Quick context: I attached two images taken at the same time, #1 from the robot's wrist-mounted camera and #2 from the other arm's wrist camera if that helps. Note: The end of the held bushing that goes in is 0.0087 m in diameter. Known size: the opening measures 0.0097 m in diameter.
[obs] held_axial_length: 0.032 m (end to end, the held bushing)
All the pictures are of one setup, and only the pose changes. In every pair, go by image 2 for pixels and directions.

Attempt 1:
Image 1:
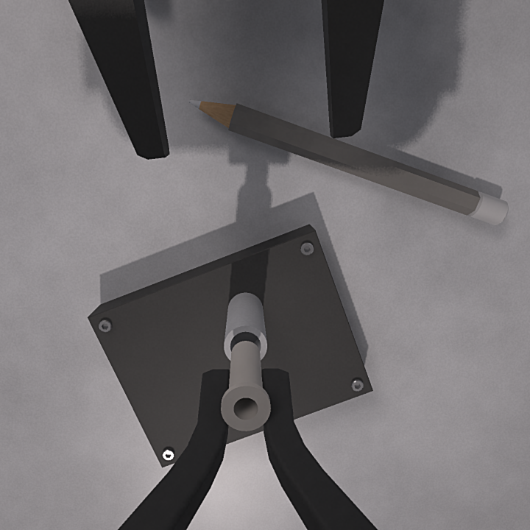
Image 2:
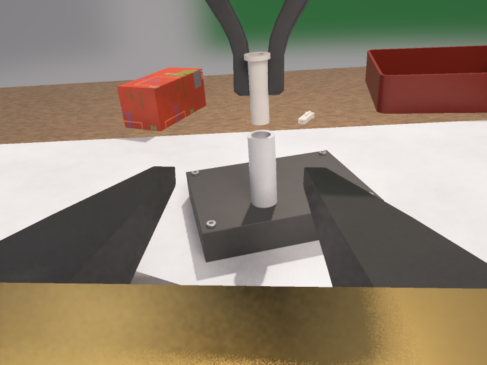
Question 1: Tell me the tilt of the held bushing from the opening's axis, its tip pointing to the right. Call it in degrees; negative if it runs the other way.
0

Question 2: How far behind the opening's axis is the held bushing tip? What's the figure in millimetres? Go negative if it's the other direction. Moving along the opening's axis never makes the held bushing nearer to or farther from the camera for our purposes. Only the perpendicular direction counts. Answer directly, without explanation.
0.0
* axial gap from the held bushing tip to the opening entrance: 6.4 mm

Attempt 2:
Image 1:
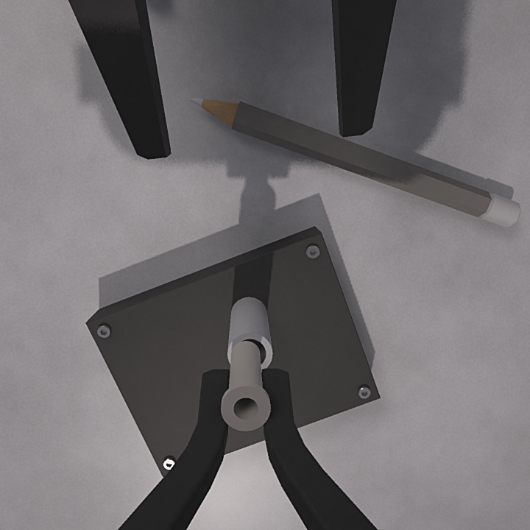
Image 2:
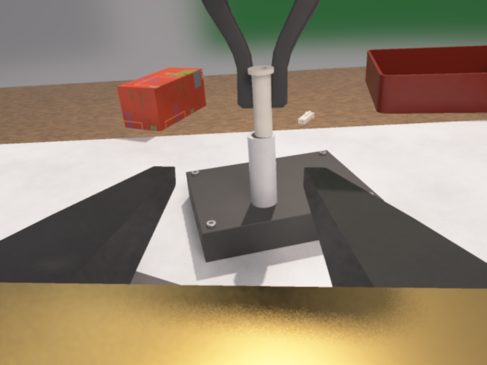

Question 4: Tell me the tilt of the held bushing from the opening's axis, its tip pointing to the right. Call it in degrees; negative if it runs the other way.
0

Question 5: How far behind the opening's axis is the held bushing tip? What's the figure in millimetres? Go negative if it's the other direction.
-0.1
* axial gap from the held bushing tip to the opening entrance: 0.1 mm

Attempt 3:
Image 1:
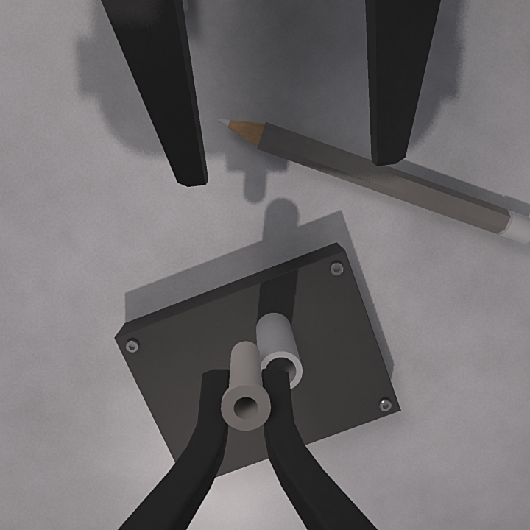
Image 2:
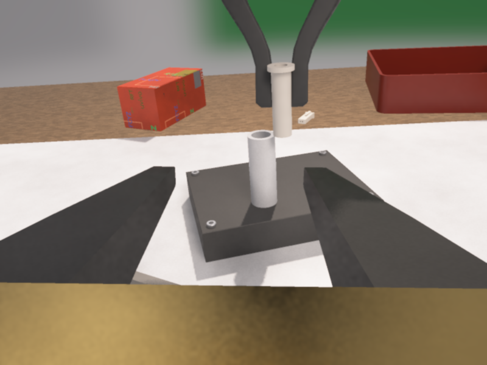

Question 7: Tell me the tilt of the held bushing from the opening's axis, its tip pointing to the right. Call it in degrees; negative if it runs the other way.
0

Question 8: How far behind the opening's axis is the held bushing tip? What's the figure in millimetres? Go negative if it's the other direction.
-7.8
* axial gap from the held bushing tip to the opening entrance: 2.6 mm

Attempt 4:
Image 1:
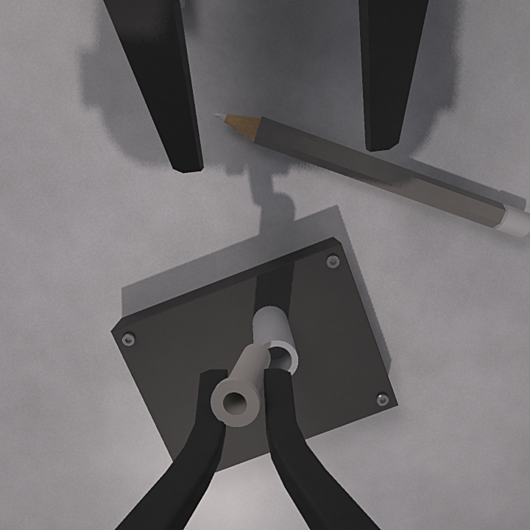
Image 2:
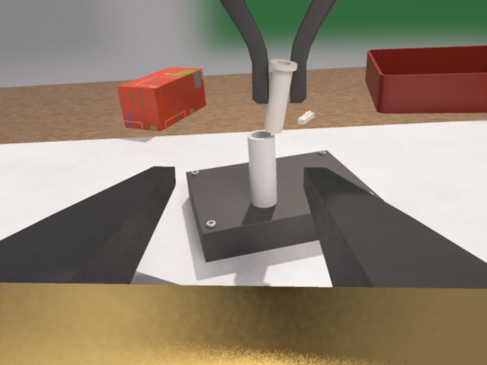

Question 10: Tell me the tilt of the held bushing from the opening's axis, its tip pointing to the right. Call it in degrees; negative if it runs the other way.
-10

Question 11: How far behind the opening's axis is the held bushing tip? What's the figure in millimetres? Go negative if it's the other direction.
-3.4
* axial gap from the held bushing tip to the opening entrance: 3.4 mm

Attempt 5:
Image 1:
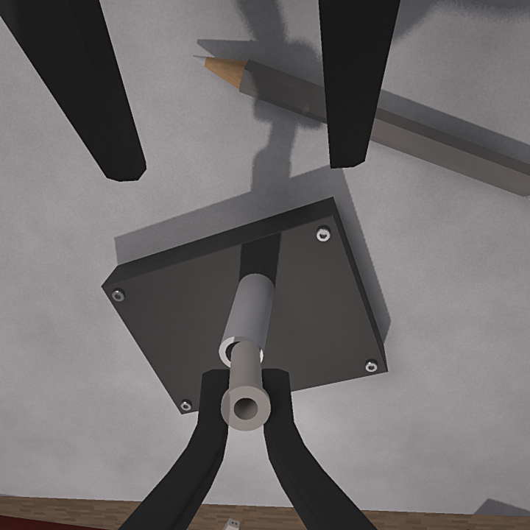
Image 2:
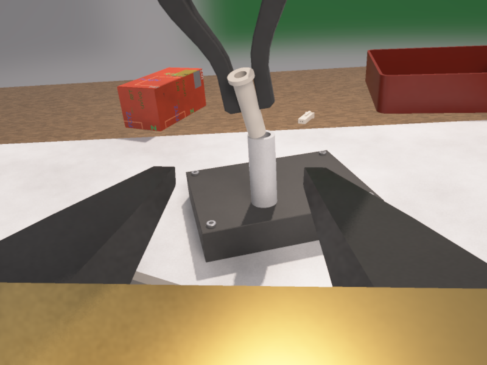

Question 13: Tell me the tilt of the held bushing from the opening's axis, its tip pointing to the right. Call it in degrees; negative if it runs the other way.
11

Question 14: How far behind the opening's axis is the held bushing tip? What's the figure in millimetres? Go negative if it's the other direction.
-1.0
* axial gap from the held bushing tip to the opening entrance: 1.5 mm

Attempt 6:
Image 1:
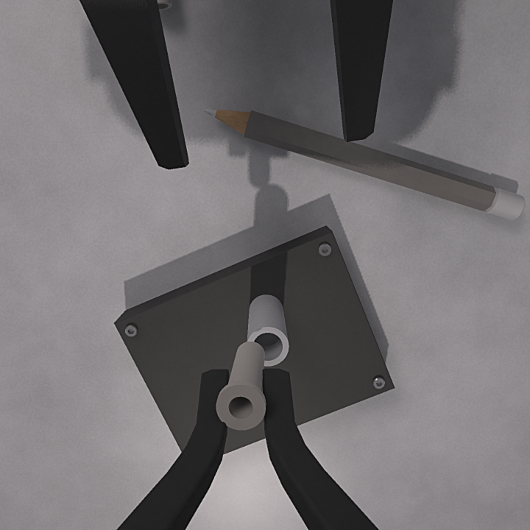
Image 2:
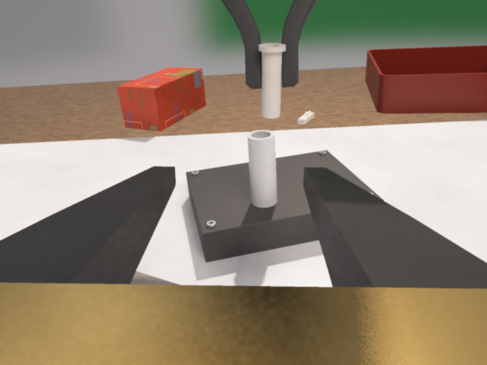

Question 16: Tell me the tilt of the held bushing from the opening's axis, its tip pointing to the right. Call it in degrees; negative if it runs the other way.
-3

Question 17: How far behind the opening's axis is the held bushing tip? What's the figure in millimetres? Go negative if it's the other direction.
-2.2
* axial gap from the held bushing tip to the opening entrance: 10.1 mm
